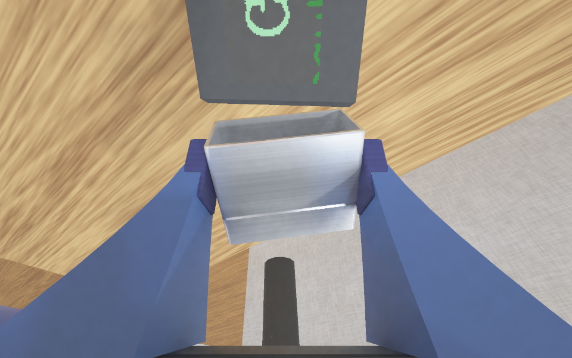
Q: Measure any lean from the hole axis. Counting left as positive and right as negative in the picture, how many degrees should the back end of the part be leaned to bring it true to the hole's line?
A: 3°
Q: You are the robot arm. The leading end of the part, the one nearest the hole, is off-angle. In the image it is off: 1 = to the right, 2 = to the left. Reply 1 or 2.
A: 2
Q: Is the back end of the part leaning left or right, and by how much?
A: Right, 3°
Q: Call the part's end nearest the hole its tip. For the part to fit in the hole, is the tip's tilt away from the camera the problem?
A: No
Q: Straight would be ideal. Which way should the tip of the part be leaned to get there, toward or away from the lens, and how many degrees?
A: Away from the lens, 6°
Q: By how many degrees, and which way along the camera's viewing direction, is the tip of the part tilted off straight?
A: 6° toward the camera
